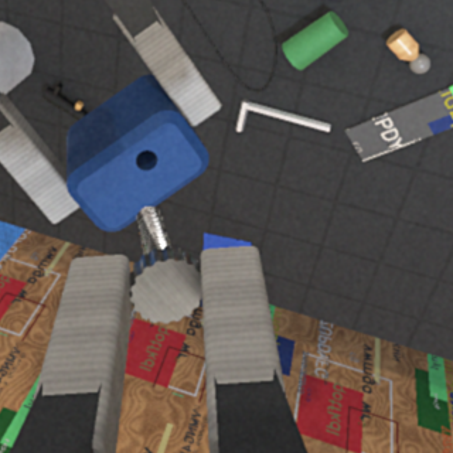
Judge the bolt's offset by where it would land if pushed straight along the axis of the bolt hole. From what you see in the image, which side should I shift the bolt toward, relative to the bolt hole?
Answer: The right

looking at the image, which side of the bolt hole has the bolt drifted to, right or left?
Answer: left

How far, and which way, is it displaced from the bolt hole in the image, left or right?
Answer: 2.9 mm left
